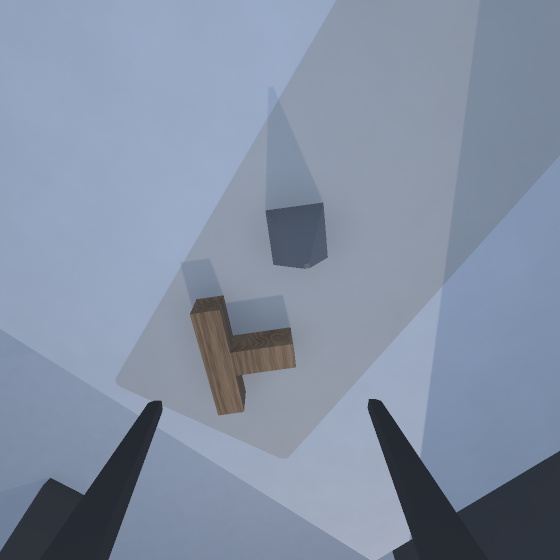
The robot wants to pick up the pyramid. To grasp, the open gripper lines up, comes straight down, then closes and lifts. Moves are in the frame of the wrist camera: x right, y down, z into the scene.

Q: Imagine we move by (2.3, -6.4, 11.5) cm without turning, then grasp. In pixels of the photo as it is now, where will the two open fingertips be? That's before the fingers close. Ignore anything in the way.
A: (247, 259) and (359, 259)

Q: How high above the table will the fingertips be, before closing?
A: 5.6 cm

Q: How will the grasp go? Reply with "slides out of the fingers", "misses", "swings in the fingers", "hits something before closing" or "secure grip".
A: secure grip

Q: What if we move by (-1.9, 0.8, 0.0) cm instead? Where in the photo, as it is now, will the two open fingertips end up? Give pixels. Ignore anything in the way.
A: (114, 426) and (321, 424)

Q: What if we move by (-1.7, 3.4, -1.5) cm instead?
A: (99, 518) and (332, 513)

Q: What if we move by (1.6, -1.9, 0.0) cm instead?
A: (202, 355) and (407, 355)

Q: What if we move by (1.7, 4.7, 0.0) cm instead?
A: (205, 523) and (409, 518)

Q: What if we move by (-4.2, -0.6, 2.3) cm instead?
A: (87, 373) and (265, 372)

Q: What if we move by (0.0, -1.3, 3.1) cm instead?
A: (184, 354) and (351, 354)

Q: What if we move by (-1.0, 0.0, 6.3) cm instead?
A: (181, 365) and (323, 364)

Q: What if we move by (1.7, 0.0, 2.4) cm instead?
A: (217, 385) and (391, 384)
